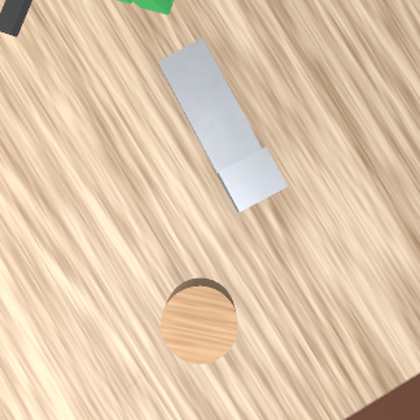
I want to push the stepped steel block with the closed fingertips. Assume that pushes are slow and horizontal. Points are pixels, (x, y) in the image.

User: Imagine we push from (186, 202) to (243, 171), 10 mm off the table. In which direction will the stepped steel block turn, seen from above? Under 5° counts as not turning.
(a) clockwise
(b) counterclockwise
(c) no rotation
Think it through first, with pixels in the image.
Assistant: In the image, it goes mostly right.
The center of mass is at (230, 143).
The push's line passes below the center of mass.
Pushing right, below the center of mass, turns it counterclockwise.
Answer: b
